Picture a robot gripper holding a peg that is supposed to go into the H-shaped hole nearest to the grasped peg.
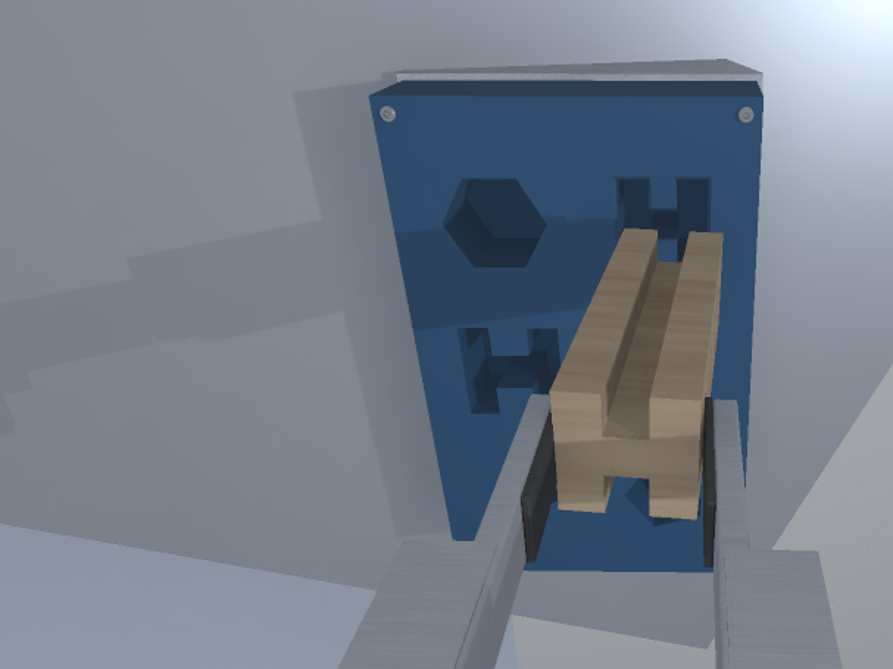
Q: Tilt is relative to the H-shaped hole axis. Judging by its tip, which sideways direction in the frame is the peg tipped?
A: Right
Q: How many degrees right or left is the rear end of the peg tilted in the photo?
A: 3.9° left.
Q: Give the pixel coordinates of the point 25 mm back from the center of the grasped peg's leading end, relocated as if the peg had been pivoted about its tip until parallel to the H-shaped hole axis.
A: (670, 308)
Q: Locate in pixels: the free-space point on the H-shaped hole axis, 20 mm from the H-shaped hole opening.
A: (660, 244)
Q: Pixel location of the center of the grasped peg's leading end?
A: (672, 276)
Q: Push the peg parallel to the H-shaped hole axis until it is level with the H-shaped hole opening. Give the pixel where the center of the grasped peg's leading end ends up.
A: (675, 248)
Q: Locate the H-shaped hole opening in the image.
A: (662, 225)
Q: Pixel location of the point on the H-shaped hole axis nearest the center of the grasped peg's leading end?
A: (659, 251)
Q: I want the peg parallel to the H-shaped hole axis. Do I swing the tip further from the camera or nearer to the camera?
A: further
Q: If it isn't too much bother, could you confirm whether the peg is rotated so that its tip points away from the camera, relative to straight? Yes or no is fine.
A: No
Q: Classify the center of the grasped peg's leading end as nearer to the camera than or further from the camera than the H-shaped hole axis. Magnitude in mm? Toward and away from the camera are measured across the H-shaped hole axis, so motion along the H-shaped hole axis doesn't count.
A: further, 8.1 mm
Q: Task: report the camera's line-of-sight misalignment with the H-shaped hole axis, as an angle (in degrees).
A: 17.9°
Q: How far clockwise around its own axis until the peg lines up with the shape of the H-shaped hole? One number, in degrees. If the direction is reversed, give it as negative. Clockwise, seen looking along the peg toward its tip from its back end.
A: -1.4
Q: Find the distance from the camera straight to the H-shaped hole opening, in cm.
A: 27.5 cm
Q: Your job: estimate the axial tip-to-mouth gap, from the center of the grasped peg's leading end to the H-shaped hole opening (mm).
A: 26.7 mm
